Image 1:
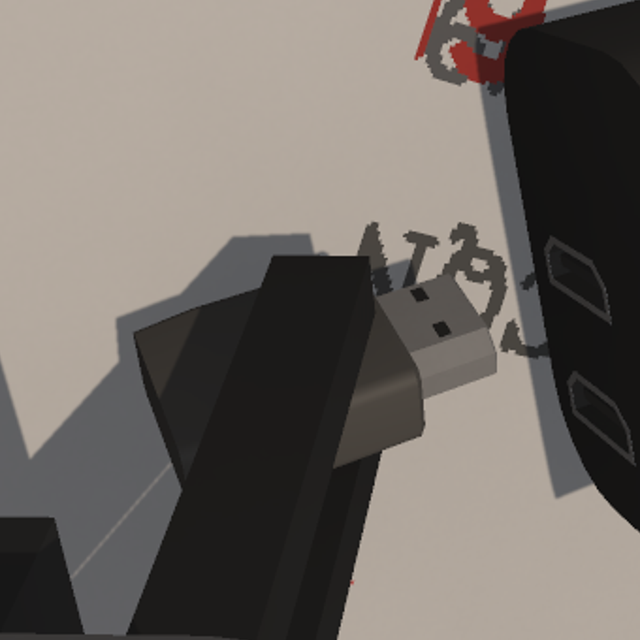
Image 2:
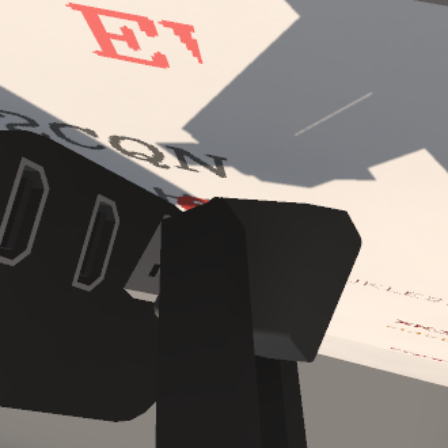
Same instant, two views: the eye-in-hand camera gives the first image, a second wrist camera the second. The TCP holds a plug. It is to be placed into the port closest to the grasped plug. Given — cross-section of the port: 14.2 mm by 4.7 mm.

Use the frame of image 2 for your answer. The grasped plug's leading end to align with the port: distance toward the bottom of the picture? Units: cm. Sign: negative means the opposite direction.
-0.1
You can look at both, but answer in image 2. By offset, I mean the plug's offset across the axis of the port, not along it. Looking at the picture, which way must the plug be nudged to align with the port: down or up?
Up
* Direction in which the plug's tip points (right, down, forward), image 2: [-0.78, -0.11, 0.62]
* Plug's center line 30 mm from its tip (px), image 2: [317, 283]
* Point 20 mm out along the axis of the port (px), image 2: [188, 257]
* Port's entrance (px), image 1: [575, 275]
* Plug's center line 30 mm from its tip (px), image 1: [178, 414]
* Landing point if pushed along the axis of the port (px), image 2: [96, 250]
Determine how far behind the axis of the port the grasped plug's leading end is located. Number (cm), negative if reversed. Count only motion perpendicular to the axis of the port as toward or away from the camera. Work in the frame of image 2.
0.0
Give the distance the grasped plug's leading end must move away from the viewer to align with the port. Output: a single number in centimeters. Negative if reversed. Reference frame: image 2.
0.0
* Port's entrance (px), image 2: [98, 244]
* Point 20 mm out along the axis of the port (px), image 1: [400, 333]
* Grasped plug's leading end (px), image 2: [151, 258]
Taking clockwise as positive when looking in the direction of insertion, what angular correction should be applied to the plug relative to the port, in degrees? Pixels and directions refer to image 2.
-19°
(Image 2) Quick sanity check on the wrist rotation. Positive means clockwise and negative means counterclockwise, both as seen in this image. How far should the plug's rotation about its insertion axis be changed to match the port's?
-19°
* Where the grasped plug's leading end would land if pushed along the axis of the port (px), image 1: [579, 279]
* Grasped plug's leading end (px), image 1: [470, 315]
